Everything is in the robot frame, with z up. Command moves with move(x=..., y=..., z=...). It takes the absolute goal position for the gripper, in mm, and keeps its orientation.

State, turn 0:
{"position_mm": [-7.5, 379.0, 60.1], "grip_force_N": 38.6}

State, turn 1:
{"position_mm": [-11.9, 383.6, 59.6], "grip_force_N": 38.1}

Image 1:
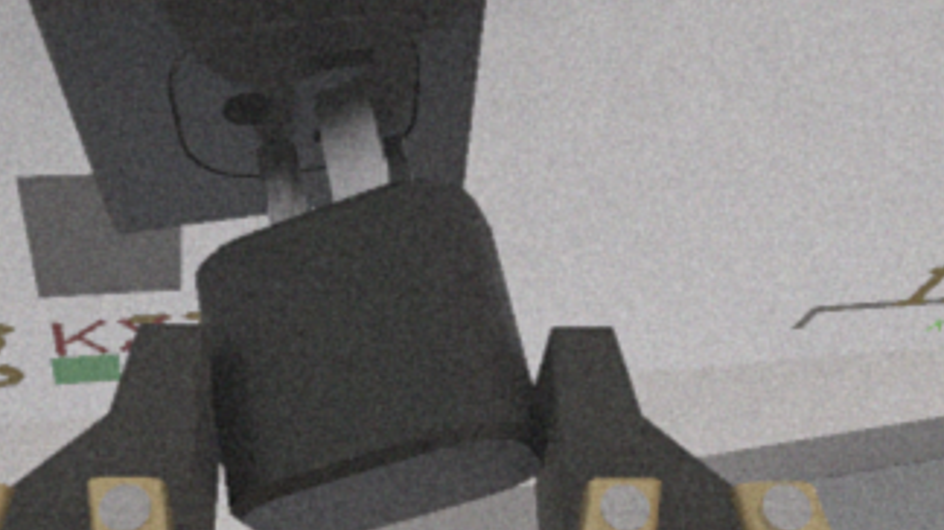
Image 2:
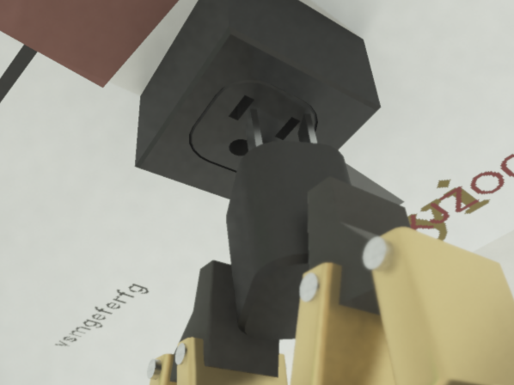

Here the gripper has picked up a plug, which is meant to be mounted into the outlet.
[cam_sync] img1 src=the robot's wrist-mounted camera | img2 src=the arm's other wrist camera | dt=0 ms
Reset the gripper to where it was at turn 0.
move(x=-7.5, y=379.0, z=60.1)
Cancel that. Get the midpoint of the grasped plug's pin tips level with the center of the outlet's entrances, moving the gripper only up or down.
move(x=-11.9, y=383.6, z=58.5)
